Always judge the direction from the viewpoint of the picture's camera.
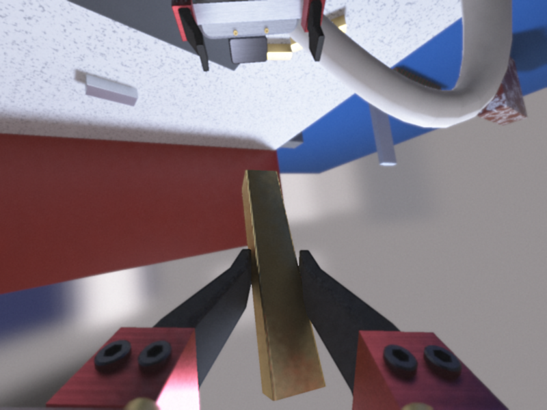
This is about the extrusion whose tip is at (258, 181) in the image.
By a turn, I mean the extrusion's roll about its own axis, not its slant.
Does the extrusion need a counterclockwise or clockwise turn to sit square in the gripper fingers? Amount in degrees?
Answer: Counterclockwise, 14°
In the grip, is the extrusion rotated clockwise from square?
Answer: Yes
